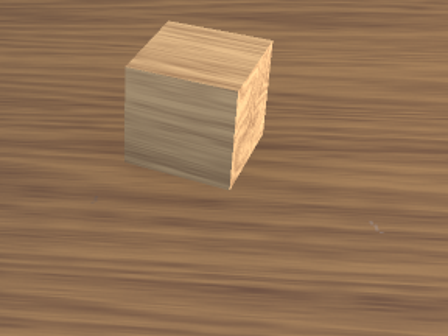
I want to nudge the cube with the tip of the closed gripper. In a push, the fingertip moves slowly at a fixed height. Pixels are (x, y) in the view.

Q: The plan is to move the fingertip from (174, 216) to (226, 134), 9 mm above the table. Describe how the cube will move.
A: It slides, and turns counterclockwise by about 25° (seen from above).
